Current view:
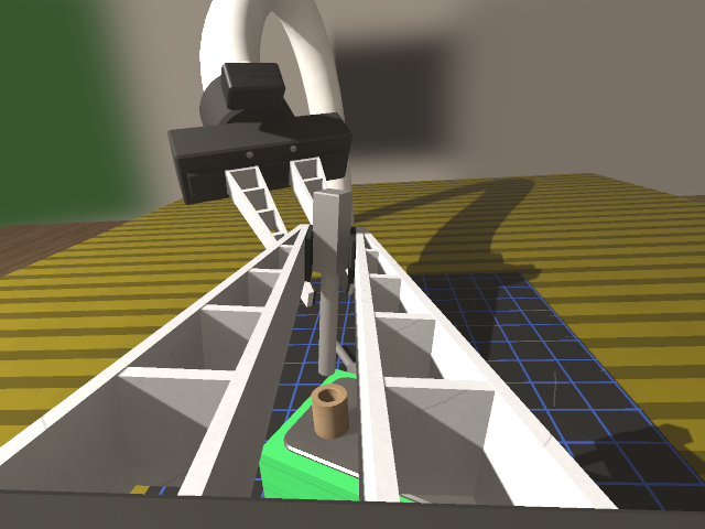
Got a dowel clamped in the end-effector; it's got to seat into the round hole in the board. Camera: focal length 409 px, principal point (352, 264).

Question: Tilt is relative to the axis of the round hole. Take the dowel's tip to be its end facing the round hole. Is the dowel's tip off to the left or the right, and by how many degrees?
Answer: The left, 6°
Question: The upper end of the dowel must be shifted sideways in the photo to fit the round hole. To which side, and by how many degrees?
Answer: Left, 6°
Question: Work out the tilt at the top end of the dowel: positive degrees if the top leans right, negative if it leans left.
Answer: +6°
